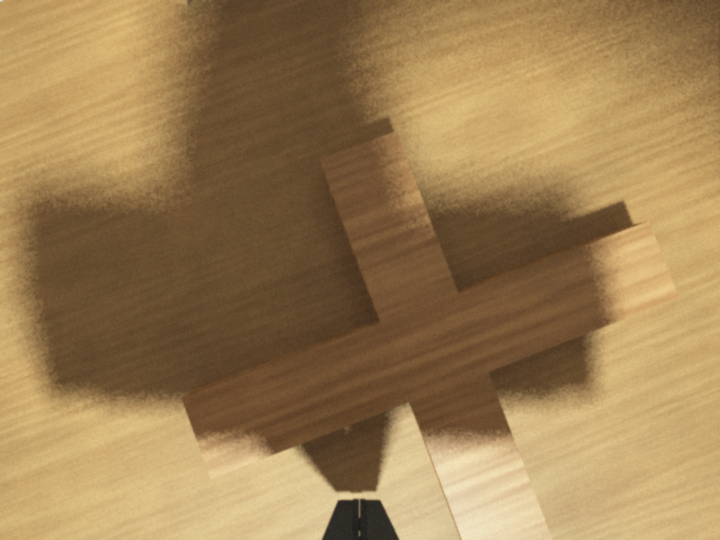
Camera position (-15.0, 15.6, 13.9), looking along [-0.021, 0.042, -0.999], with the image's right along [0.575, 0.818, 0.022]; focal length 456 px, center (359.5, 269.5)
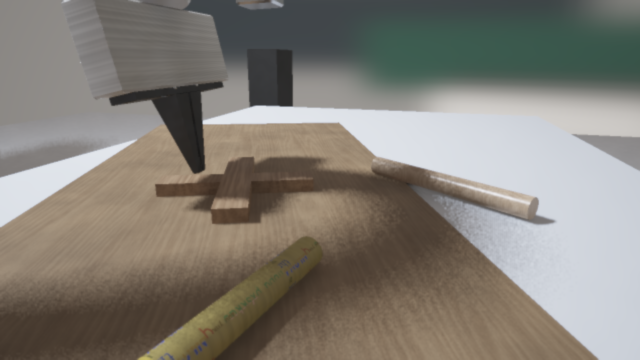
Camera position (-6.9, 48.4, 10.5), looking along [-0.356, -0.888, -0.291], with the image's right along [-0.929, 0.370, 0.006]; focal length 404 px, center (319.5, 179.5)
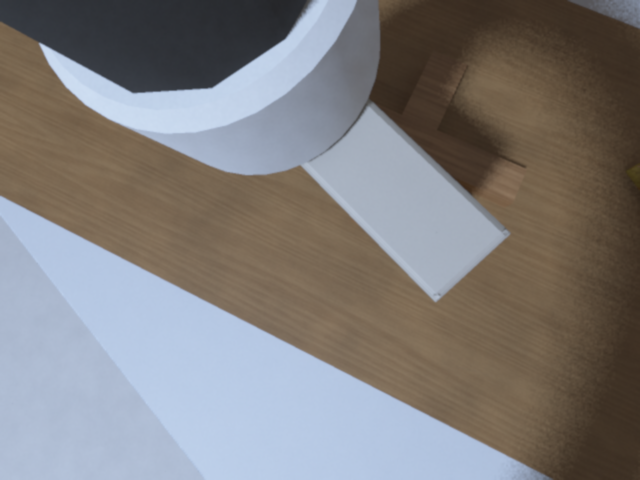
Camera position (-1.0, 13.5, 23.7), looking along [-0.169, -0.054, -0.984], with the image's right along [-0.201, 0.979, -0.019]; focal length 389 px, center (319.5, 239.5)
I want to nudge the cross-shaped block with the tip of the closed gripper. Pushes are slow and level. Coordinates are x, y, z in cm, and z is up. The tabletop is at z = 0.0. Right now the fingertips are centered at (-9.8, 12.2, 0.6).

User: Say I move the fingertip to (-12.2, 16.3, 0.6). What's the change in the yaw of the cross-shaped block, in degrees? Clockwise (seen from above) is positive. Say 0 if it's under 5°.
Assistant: 0
